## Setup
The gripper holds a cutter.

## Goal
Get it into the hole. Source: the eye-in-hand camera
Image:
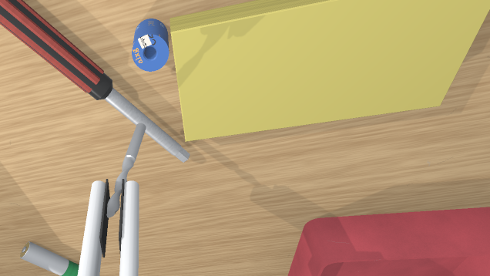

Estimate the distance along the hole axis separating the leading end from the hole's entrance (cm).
0.05
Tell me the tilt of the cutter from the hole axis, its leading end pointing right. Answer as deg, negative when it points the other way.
+9
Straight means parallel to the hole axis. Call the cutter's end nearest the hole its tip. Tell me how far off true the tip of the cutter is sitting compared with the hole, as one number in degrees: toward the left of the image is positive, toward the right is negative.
-9°
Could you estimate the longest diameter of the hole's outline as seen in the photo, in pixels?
13
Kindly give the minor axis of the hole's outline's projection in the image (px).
12
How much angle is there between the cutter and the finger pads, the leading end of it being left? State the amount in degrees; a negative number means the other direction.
-11
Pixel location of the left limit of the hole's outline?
(144, 53)
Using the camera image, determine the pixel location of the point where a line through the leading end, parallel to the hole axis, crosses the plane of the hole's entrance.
(141, 126)
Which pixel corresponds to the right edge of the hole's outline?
(156, 54)
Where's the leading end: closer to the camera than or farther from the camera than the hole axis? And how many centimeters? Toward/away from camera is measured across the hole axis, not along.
4.38 cm farther
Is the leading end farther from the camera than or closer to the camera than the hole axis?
farther
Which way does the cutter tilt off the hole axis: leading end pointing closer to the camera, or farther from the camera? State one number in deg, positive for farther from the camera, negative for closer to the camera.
-1
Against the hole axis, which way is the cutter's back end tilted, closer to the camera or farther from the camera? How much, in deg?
1 degree farther
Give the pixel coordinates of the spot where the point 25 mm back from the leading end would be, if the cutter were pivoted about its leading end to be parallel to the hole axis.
(139, 152)
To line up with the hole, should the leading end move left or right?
right
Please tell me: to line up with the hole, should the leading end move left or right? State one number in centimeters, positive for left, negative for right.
-0.24
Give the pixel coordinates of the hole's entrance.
(150, 53)
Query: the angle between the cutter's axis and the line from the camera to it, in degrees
37
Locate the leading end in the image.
(141, 126)
